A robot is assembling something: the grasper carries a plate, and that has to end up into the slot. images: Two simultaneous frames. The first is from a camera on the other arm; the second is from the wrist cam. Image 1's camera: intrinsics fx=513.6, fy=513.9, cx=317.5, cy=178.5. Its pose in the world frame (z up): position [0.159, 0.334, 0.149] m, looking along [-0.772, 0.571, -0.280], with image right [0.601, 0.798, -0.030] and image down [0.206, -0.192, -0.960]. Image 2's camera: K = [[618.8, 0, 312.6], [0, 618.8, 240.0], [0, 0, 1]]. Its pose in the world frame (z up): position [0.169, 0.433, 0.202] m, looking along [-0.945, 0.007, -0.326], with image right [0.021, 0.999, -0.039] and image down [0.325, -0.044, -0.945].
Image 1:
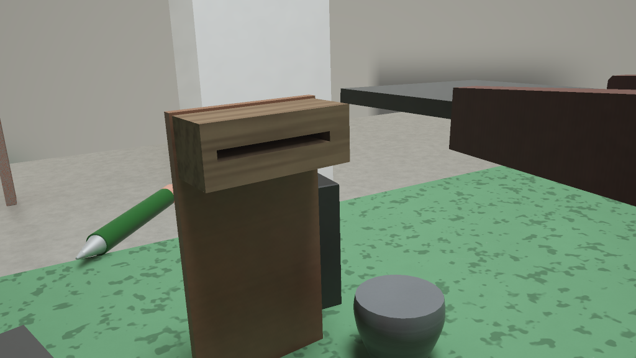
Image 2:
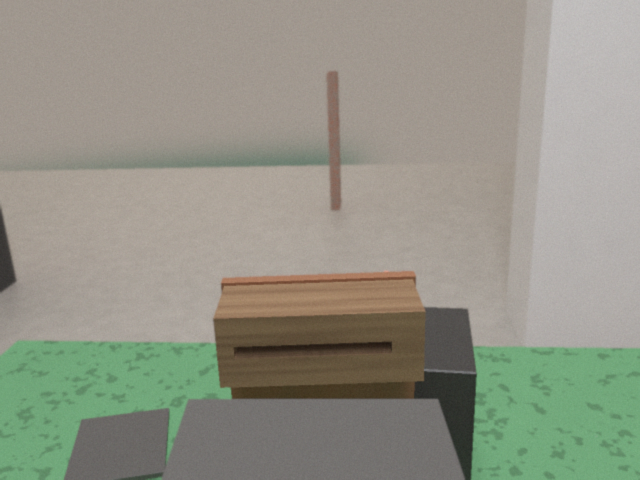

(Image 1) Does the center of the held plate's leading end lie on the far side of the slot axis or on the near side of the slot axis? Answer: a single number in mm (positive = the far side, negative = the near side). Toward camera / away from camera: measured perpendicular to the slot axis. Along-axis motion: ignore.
-6.1
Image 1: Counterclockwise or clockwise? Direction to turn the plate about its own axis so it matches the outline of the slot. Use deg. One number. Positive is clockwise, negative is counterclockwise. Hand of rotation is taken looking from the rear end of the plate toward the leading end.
-2.2
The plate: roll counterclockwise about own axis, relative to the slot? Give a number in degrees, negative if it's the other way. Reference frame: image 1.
-2.2
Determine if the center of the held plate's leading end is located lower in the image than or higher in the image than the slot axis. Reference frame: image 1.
higher
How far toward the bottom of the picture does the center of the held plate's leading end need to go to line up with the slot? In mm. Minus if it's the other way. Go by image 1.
24.4
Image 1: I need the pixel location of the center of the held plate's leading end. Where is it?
(413, 89)
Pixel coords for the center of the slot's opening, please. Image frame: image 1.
(277, 145)
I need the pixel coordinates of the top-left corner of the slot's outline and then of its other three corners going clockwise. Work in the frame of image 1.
(216, 150), (329, 131), (330, 141), (217, 162)
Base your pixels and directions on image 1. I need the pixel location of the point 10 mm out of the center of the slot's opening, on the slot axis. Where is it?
(292, 150)
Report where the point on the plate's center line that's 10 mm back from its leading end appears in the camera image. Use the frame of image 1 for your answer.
(443, 93)
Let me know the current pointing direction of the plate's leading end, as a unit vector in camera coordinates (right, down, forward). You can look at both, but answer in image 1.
[-0.58, -0.21, 0.78]
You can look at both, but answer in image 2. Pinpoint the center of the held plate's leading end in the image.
(313, 405)
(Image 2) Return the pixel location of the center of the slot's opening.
(312, 350)
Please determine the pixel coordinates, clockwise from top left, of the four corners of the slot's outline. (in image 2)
(233, 346), (391, 341), (391, 353), (234, 359)
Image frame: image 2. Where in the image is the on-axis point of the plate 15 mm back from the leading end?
(313, 457)
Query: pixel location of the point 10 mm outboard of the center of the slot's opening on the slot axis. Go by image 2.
(312, 367)
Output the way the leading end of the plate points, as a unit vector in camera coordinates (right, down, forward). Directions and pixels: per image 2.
[0.00, -0.33, 0.95]
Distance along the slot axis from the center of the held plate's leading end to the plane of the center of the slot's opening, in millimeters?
66.6 mm
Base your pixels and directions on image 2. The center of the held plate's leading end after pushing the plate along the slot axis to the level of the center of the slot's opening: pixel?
(313, 273)
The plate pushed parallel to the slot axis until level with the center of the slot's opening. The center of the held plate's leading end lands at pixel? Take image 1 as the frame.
(276, 76)
